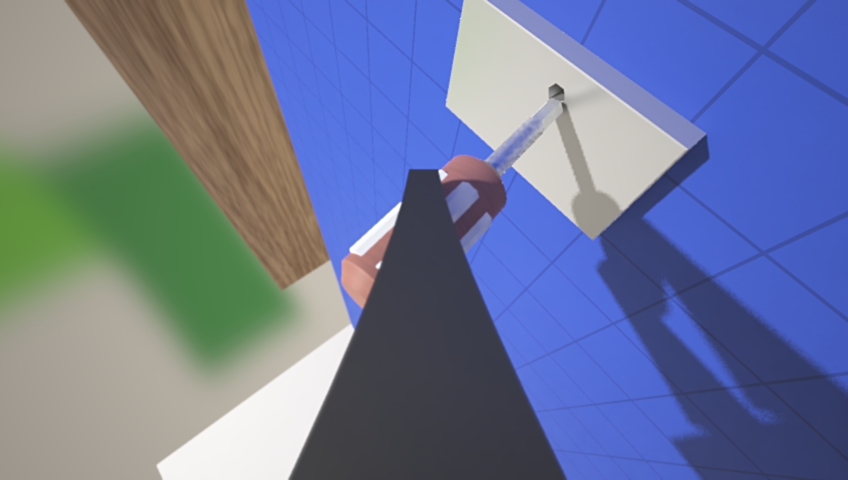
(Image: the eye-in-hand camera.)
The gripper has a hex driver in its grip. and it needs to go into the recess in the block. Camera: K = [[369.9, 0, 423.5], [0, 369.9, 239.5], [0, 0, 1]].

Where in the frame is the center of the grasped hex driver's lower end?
(554, 106)
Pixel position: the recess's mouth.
(556, 94)
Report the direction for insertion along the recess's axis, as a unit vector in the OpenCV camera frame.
[0.77, -0.53, 0.35]
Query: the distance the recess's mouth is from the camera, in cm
11.1 cm
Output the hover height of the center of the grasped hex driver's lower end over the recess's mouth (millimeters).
1 mm
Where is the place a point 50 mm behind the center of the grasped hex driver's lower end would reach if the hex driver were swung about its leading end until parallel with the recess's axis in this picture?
(407, 198)
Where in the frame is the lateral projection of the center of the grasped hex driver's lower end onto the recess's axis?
(552, 96)
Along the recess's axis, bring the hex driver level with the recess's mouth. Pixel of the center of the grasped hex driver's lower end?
(558, 104)
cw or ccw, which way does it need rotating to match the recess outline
cw
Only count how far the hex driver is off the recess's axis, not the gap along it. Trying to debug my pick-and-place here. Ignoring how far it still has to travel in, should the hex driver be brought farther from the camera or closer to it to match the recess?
Closer
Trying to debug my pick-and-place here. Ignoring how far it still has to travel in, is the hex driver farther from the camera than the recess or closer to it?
Farther
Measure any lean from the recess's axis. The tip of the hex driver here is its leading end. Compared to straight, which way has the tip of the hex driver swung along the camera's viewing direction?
Away from the camera
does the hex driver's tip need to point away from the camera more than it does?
no
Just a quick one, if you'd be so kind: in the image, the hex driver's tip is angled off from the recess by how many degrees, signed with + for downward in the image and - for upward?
-9.5°
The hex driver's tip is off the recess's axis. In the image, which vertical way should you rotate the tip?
Down
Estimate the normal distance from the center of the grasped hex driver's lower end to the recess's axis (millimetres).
3 mm
